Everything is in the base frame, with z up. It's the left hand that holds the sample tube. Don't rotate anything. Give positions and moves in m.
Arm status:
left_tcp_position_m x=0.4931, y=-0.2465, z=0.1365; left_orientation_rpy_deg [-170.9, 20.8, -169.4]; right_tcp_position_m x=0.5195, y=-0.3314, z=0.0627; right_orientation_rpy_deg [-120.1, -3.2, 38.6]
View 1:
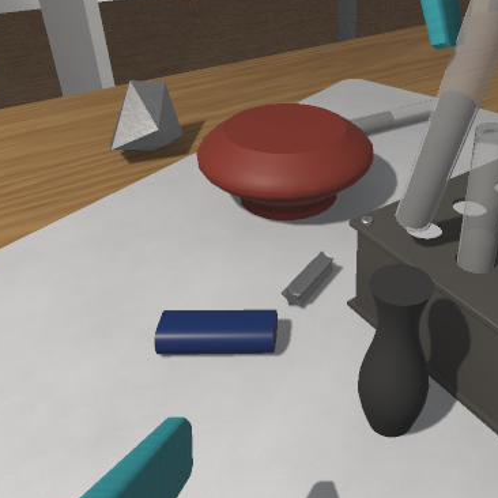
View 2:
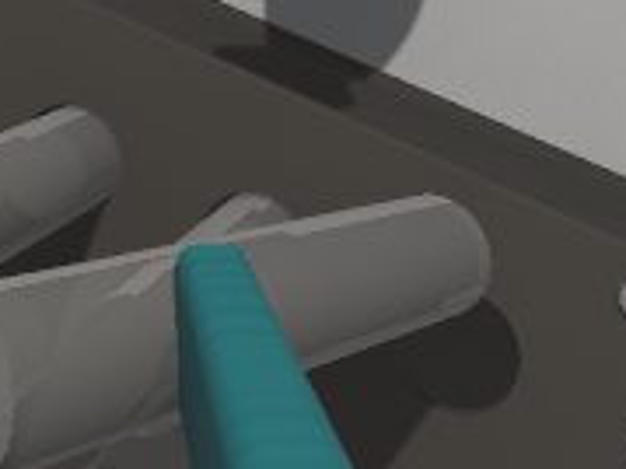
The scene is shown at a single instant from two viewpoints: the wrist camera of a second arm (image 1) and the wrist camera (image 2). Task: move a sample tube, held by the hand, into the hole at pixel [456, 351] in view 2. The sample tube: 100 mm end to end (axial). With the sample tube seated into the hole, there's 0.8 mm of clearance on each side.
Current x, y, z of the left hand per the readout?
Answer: x=0.4931, y=-0.2465, z=0.1365
